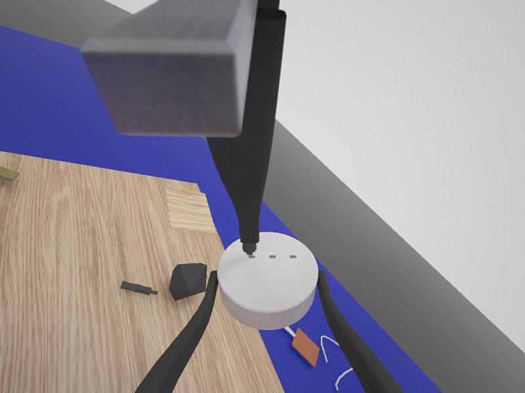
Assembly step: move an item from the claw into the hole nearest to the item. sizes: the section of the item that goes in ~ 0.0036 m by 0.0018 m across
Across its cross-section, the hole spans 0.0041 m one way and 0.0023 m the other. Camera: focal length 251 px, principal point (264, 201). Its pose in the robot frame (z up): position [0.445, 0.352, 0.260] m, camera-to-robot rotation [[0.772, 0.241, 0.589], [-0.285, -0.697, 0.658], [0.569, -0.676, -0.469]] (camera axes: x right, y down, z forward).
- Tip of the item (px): (249, 253)
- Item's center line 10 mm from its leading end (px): (249, 244)
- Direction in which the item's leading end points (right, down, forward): [-0.04, 0.63, 0.77]
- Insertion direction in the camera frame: [0.00, 0.82, 0.58]
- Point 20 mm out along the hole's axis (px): (250, 230)
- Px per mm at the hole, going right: 1.8
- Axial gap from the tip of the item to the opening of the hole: 2.2 mm
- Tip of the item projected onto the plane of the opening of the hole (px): (249, 256)

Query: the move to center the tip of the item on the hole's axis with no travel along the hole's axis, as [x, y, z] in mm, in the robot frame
[0.8, -0.5, 0.6]

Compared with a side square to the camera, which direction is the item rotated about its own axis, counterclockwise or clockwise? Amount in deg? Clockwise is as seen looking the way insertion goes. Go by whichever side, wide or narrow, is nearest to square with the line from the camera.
Can't tell exactly from this view: probably between 13° clockwise and 35° counterclockwise. A closer look or another angle would help.

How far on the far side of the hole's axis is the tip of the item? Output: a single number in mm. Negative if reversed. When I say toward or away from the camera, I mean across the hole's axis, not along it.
+0.3

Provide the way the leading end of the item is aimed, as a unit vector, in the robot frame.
[0.58, 0.08, -0.81]

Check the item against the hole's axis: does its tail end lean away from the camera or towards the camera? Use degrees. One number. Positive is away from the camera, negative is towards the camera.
-15

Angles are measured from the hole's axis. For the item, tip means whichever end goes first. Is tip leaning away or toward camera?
away

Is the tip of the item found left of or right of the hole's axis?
Left

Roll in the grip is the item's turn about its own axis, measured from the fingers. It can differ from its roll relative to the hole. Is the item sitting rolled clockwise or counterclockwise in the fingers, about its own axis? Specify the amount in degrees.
Can't tell exactly from this view: probably between 30° clockwise and 19° counterclockwise. A closer look or another angle would help.

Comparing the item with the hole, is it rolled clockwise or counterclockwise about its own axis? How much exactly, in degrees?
Unclear from this view: somewhere between 32° clockwise and 16° counterclockwise. A closer look or another angle would help.
